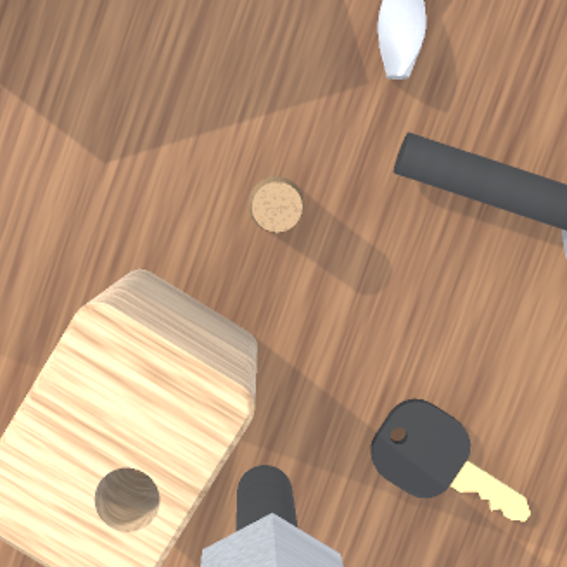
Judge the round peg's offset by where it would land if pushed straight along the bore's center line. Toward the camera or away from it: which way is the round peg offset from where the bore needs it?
Toward
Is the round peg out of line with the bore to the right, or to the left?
right
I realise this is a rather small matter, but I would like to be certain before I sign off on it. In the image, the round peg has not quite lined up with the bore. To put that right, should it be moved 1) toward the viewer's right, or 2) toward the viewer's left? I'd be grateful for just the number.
2
